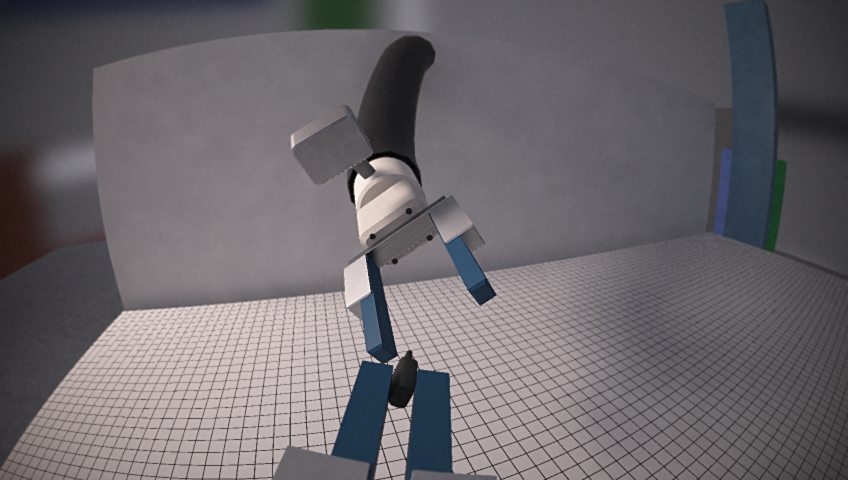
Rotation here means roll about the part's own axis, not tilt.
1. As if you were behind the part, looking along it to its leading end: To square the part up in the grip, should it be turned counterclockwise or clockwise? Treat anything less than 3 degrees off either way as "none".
counterclockwise
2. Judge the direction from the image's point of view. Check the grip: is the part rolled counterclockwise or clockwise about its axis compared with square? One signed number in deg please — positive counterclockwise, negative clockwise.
-15
